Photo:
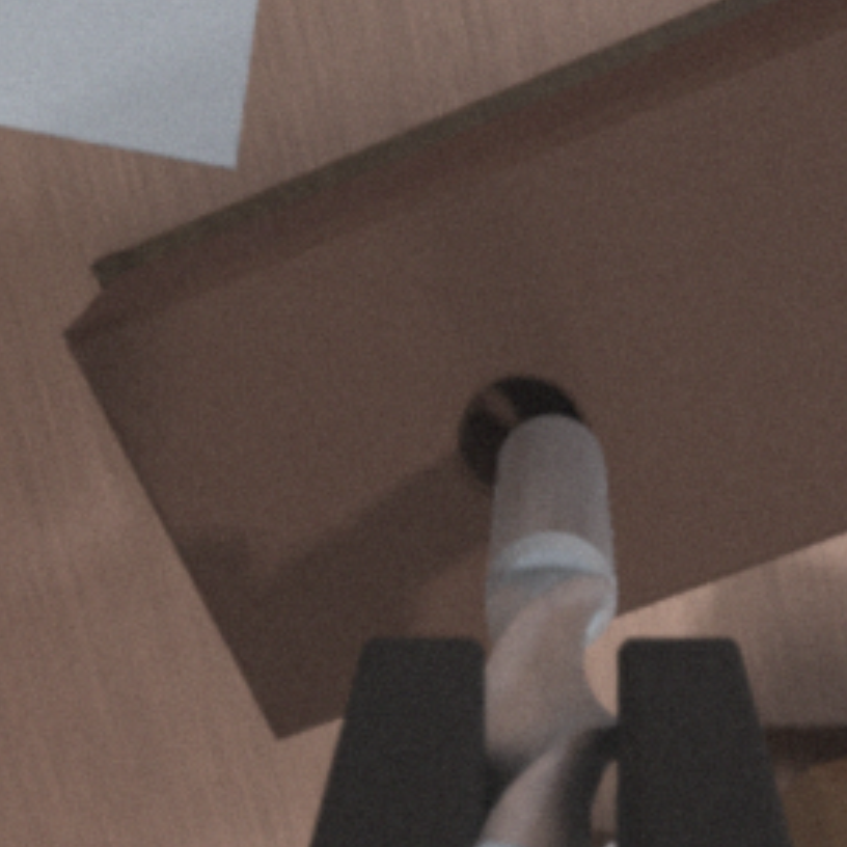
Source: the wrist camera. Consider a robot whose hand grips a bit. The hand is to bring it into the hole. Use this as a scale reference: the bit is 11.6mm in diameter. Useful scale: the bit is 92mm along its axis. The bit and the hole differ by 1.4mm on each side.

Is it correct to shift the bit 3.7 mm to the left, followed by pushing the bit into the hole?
No. Tilt the bit's back end 7° further from the camera, pivoting on its leading end. Then make that move, and slide it straight in.
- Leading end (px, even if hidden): [551, 464]
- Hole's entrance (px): [520, 440]
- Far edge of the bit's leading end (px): [545, 504]
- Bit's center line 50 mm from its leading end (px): [551, 636]
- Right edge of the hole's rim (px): [584, 449]
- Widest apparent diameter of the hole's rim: 128 px
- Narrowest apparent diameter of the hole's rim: 118 px
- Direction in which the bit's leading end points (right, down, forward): [0.00, -0.19, 0.98]
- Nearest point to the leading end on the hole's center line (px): [516, 463]
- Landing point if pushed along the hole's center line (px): [553, 440]
